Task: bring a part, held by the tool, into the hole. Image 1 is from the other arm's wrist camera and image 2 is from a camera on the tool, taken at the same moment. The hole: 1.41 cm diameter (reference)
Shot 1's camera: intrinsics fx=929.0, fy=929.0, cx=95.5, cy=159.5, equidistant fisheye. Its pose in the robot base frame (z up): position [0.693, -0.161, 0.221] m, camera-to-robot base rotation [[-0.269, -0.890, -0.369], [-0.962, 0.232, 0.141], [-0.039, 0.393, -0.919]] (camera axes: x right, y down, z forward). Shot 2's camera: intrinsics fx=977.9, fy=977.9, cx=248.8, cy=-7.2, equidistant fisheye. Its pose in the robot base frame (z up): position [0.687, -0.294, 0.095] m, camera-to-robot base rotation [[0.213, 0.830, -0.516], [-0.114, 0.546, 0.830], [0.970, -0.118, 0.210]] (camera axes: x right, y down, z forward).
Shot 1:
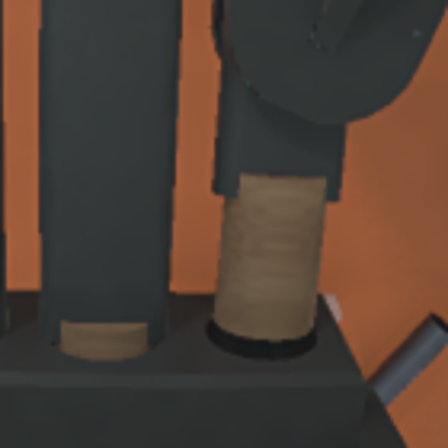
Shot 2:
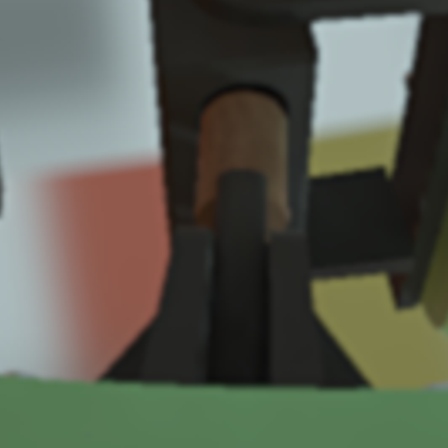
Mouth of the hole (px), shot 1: [262, 331]
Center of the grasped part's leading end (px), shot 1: [263, 324]
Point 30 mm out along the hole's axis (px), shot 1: [282, 100]
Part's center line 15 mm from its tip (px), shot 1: [274, 207]
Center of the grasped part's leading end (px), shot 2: [244, 120]
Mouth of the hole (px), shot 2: [243, 115]
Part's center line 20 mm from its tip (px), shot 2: [241, 224]
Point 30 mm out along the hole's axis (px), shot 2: [275, 280]
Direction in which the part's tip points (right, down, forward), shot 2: [0.02, -0.63, 0.78]
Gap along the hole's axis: 1.1 mm
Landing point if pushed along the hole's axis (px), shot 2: [243, 115]
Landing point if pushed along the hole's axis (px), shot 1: [262, 331]
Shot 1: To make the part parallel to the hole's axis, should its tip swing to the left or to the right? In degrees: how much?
0°
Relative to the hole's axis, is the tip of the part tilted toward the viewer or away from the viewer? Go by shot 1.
Toward
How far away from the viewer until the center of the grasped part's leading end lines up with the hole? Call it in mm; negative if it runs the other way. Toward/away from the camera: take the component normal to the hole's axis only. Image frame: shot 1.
0.0
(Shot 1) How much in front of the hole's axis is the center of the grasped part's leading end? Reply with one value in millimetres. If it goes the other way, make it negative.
0.0
